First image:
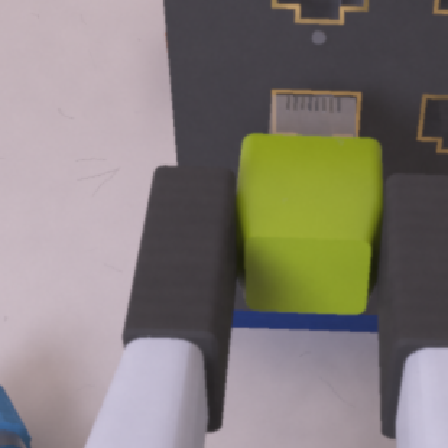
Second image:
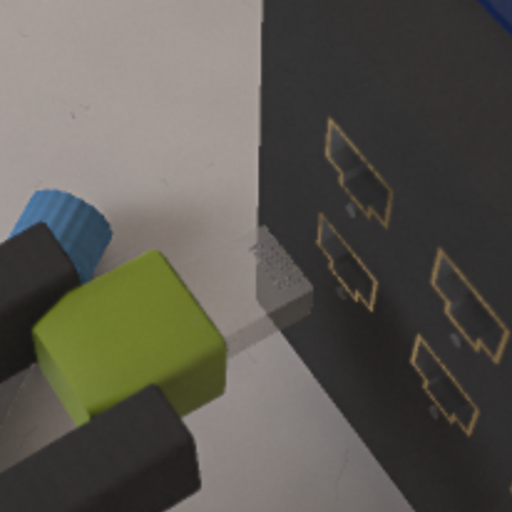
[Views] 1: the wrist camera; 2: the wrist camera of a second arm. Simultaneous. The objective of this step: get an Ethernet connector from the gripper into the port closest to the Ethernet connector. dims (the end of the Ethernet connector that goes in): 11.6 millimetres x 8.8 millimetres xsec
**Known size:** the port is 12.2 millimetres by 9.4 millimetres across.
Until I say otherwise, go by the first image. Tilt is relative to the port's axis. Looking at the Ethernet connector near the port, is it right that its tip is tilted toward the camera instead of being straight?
No
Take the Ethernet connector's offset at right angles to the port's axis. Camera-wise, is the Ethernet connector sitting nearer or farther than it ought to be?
nearer
